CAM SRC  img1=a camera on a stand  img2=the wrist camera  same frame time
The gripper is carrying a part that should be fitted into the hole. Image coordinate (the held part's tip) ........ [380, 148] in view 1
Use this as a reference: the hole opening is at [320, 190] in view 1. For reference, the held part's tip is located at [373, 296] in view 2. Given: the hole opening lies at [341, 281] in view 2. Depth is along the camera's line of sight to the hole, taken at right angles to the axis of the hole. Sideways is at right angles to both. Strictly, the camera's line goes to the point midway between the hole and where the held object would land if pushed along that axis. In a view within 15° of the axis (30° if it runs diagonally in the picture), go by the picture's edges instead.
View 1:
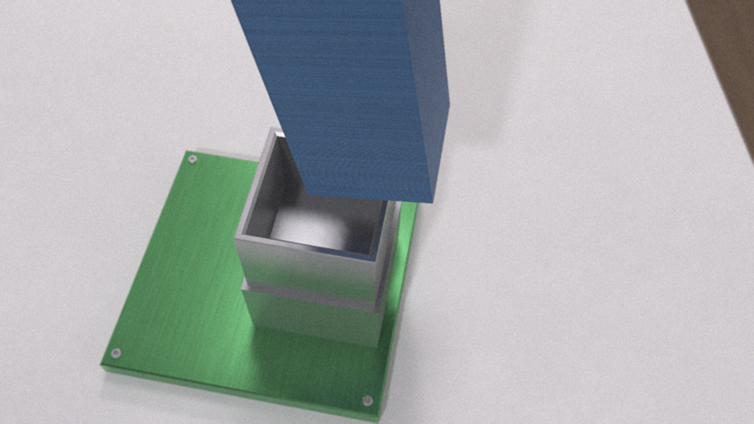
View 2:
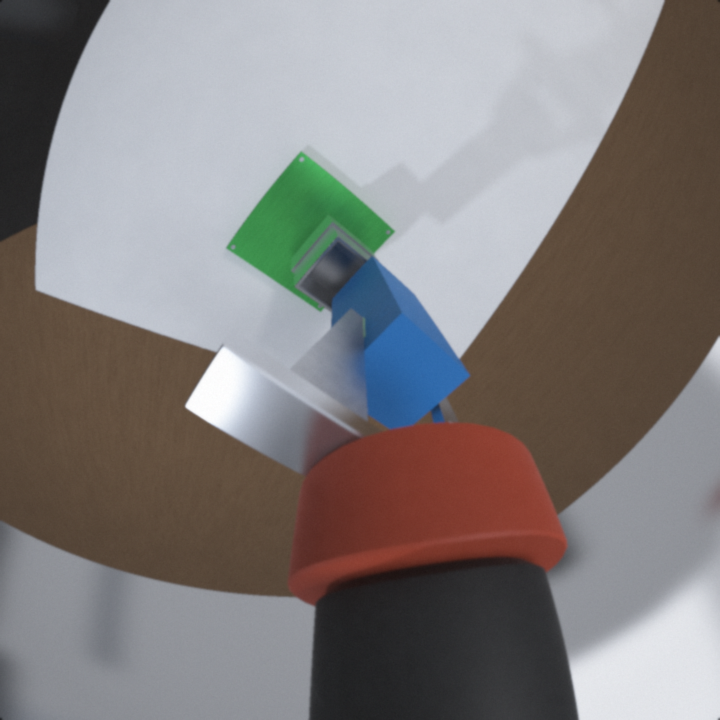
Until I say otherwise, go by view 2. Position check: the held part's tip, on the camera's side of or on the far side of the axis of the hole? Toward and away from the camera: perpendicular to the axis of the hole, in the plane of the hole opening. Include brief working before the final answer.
View 2: tip at [373, 296], hole at [341, 281]
View 1: tip at [380, 148], hole at [320, 190]
Let g be the gap along the axis, d the offset away from view 2's camera, and s the offset to the right in view 2
s ≈ 17.1 mm
In view 2 it looks 17.4 mm out along the axis: 0.39 g + 0.92 d - 0.09 s = 17.4
In view 1 it looks 12.2 mm out along the axis: 0.55 g - 0.57 d + 0.61 s = 12.2
Solving: g = 17.1 mm, d = 13.4 mm
Answer: far side

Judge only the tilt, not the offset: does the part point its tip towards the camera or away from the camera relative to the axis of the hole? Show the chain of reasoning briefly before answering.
If it were straight, the part would be seen about 28° from end-on
It's seen about 19° from end-on
Its tail end leans 28 - 19 = 9° towards the camera, so its tip points away from the camera
Answer: away
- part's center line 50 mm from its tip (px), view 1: [354, 36]
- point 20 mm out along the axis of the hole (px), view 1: [317, 157]
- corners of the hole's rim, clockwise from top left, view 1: [276, 134], [390, 152], [368, 253], [244, 232]
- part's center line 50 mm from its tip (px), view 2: [382, 323]
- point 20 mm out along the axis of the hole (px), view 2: [344, 291]
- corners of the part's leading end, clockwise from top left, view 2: [372, 255], [414, 293], [375, 333], [332, 298]
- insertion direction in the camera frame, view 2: [-0.18, -0.59, 0.79]
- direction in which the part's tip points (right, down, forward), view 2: [-0.06, -0.49, 0.87]
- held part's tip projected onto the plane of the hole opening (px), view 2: [368, 286]
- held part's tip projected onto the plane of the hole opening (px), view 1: [379, 177]

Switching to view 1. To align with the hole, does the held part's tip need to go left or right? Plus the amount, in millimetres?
left, 21.1 mm
